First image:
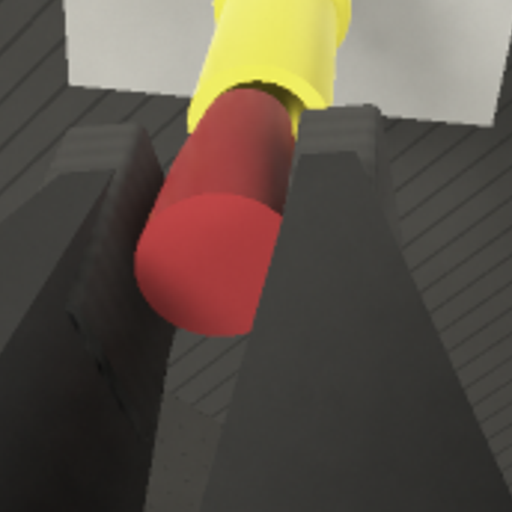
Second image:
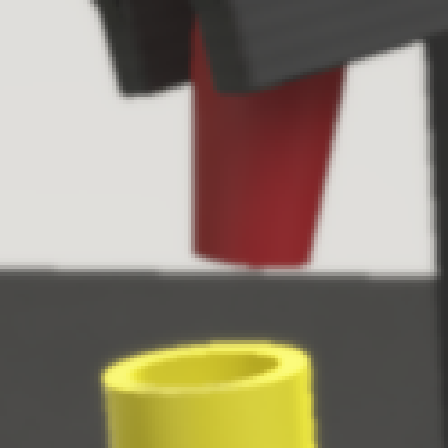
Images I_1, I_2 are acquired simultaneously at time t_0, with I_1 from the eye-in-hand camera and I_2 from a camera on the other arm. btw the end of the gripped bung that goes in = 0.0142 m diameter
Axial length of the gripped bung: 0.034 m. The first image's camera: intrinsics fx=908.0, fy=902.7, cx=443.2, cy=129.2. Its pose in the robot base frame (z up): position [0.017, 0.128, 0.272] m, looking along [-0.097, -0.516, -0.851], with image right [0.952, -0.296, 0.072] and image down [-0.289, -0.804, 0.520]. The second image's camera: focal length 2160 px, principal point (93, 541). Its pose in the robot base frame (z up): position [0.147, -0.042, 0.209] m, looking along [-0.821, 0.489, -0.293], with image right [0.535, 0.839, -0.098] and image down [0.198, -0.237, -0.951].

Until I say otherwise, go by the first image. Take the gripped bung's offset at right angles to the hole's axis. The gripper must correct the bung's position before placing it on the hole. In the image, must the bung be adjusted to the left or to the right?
To the right
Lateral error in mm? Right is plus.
-1.5 mm
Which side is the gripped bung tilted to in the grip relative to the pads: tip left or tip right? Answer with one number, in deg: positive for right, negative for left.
-8
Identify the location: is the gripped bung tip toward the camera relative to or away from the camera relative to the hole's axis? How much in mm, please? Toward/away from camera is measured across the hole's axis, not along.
5.2 mm toward
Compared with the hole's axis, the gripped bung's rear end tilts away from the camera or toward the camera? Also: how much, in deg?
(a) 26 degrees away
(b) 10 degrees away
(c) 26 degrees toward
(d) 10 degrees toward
d
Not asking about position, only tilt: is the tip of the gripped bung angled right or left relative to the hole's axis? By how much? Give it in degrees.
1 degree left
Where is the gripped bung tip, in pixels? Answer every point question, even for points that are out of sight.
(246, 131)
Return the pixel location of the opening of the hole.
(260, 126)
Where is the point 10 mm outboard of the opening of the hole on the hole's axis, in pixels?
(252, 167)
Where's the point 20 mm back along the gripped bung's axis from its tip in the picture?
(233, 201)
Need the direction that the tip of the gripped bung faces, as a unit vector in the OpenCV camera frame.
[-0.13, -0.37, 0.92]
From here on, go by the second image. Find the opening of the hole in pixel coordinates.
(205, 368)
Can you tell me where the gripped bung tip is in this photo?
(250, 257)
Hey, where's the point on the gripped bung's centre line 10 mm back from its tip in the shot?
(261, 151)
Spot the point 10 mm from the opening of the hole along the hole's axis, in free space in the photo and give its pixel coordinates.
(196, 265)
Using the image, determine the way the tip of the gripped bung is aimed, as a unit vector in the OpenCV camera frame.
[-0.08, 0.95, 0.31]
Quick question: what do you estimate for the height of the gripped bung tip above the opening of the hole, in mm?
10.0
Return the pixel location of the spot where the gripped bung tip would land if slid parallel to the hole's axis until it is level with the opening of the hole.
(258, 359)
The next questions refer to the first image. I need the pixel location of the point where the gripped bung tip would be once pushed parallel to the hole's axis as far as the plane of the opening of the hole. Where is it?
(255, 92)
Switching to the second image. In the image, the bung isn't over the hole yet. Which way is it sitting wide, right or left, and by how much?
Right, 5.1 mm
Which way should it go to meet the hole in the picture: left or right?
Left
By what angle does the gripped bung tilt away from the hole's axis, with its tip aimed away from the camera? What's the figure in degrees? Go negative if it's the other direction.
0
